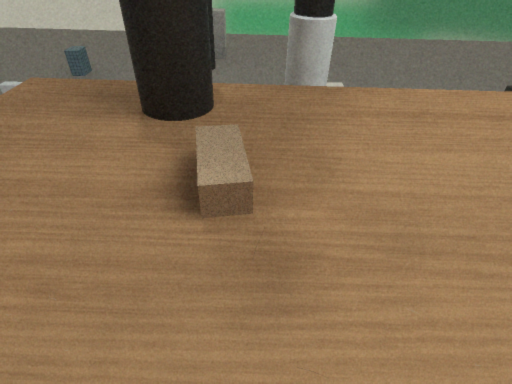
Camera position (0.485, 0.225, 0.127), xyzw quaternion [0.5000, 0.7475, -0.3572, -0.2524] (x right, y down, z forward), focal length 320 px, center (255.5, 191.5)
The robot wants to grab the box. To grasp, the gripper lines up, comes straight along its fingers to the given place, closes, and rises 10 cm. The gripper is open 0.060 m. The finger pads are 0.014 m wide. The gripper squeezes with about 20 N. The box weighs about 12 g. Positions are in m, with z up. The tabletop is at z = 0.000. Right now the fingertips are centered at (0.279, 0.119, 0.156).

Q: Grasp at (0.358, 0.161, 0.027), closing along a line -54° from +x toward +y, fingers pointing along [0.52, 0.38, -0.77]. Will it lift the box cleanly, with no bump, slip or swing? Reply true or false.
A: true
